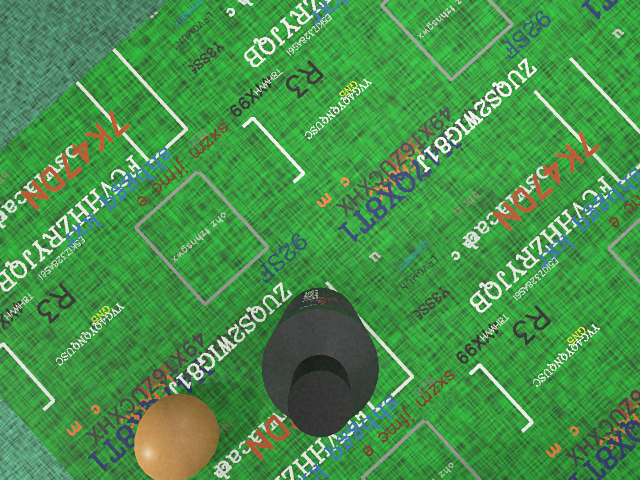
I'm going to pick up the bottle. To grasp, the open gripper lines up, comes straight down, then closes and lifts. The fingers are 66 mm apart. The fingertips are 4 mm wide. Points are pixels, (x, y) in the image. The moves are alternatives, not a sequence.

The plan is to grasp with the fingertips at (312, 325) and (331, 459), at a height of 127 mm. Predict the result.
It's held firmly, and lifts cleanly.

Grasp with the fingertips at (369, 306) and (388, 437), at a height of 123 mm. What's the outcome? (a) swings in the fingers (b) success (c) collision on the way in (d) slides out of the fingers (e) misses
e

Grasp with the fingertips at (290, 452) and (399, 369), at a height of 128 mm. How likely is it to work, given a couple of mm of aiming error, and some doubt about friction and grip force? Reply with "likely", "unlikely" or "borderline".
unlikely

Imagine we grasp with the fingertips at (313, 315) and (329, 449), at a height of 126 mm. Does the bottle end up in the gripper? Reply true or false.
true

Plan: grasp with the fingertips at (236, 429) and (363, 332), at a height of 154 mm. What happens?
The fingers miss it, and close on air.

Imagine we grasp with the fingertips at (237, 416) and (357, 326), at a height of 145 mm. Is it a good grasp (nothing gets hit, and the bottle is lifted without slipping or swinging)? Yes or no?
No

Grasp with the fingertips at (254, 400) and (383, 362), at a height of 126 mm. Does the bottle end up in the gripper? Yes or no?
Yes

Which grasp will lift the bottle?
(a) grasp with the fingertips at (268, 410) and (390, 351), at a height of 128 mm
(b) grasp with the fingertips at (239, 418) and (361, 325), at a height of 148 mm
(a)

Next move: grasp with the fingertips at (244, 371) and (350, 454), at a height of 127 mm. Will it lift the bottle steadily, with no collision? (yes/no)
no
